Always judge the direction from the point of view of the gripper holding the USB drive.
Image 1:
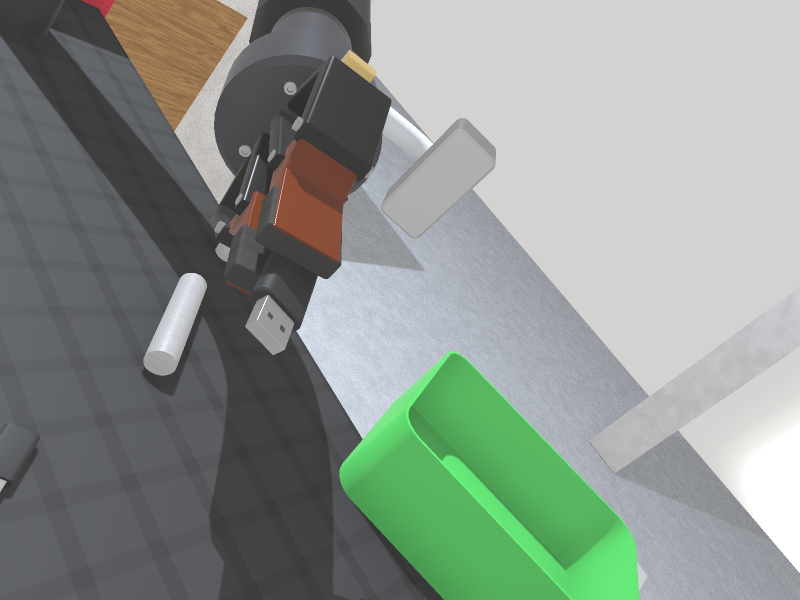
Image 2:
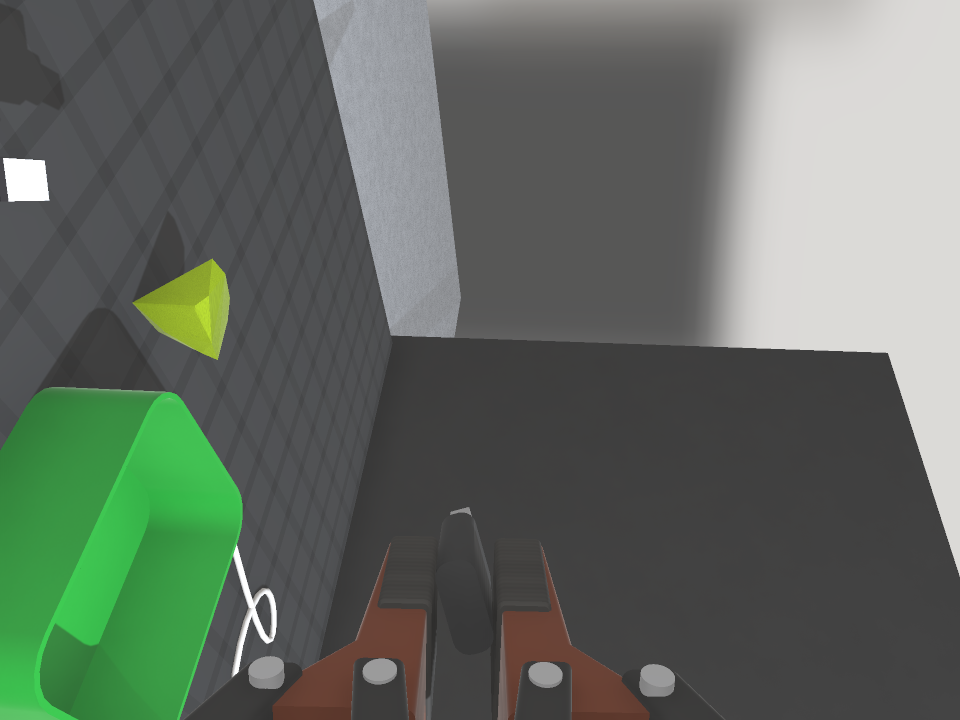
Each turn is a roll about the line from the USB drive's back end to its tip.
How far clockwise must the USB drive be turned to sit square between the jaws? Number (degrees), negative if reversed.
17

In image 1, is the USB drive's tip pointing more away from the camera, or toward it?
Toward

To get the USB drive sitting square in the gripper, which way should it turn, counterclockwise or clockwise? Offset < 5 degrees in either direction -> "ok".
Clockwise
